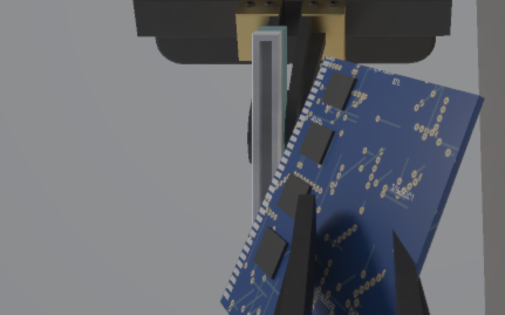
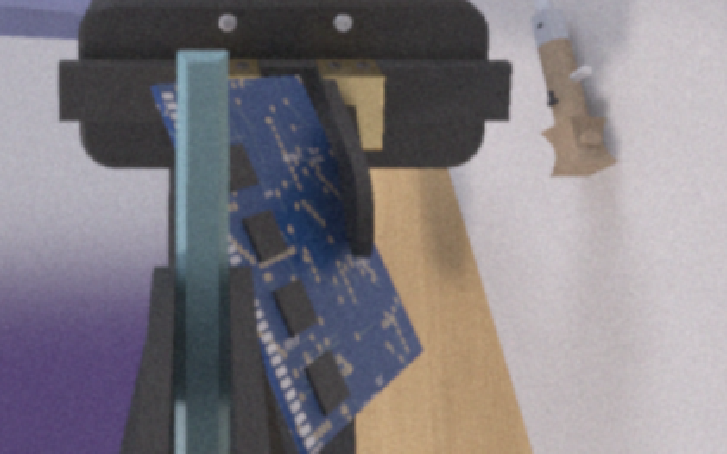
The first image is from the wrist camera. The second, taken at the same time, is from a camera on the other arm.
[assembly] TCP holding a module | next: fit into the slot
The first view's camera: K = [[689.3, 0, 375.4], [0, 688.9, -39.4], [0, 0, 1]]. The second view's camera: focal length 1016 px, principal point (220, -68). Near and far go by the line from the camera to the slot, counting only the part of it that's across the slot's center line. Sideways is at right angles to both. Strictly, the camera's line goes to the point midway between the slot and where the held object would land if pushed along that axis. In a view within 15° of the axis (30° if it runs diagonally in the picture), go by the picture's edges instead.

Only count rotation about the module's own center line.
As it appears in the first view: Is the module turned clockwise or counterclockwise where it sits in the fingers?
Clockwise
